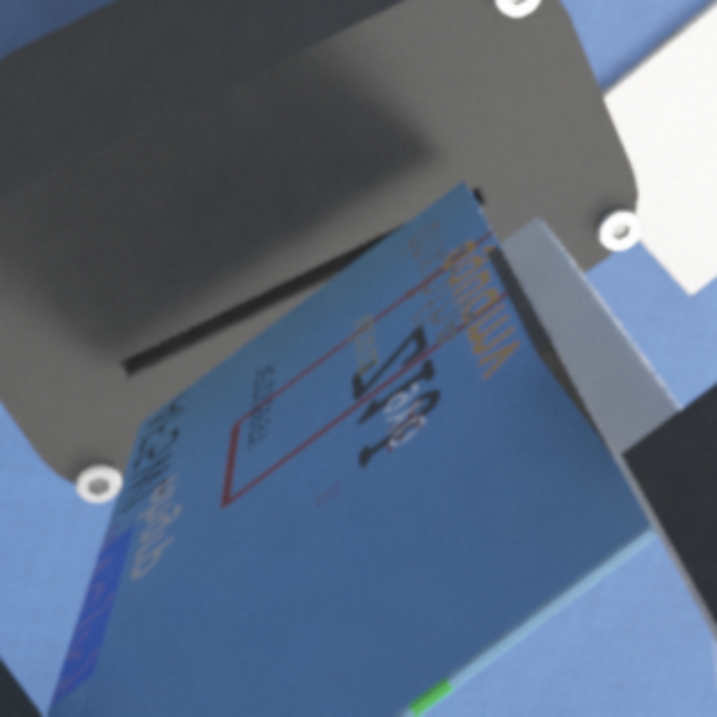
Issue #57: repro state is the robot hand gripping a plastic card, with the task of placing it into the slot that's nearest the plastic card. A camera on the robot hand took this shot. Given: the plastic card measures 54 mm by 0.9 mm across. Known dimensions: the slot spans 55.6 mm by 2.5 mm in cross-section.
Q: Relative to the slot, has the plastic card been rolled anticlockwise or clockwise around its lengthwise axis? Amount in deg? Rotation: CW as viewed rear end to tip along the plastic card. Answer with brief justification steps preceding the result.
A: Across its tip, its midline runs from (151, 418) to (456, 188)
Matched to the slot, that would run from (132, 387) to (475, 219)
So it's rolled about 11° anticlockwise
=> 11° anticlockwise

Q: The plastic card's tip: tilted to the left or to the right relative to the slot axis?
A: Right

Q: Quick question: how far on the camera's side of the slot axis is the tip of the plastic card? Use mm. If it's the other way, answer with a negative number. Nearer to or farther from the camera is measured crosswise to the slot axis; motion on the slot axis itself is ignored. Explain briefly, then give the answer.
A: Tip at (304, 303), slot at (302, 283)
Gap along the axis ≈ 5.8 mm
Pushed straight in, it lands at (298, 276)
Its miss has a component of 7.1 px nearer to the camera
Scale that way ≈ 6.04 px/mm
Offset = 7.1 / 6.04 = 1.2 mm
=> 1.2

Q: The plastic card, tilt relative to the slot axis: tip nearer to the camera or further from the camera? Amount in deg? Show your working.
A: If it were straight, the plastic card would be seen about 38° from end-on
It's seen about 19° from end-on
Its rear end leans 38 - 19 = 19° nearer to the camera, so its tip points further from the camera
=> 19° further
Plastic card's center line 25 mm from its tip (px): (303, 380)
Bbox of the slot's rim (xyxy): [118, 188, 484, 376]
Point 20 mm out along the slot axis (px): (325, 384)
